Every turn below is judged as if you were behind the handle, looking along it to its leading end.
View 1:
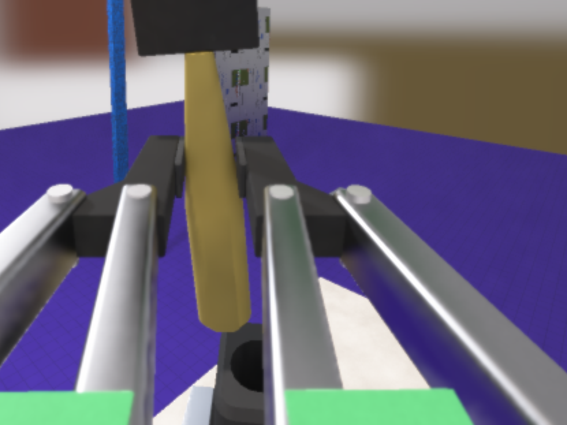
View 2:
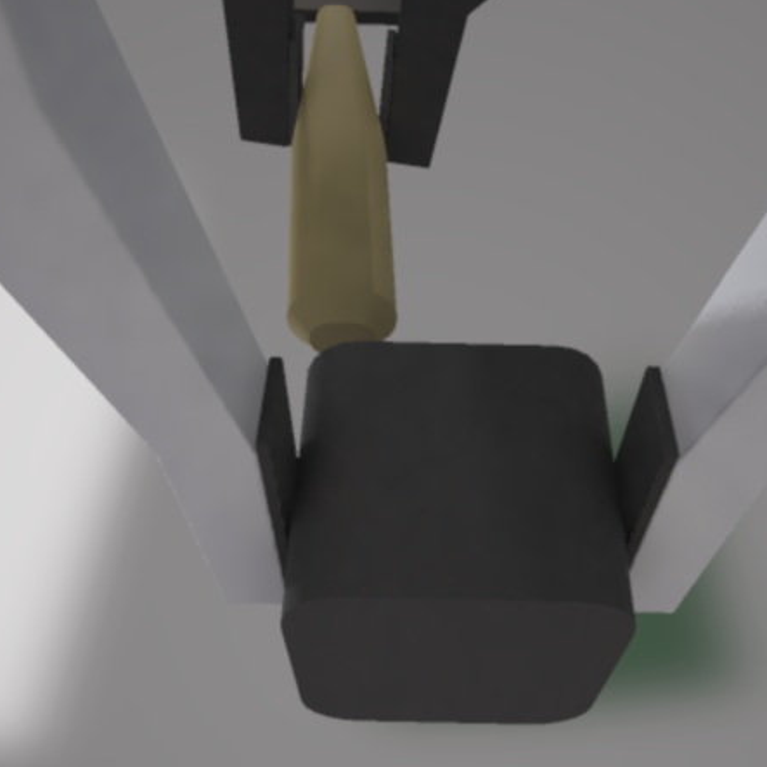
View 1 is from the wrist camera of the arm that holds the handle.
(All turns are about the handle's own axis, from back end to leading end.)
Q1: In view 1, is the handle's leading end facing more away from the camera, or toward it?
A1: away

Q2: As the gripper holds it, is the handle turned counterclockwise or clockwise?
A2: clockwise

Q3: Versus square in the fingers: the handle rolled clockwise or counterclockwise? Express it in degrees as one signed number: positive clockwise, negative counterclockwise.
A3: 4
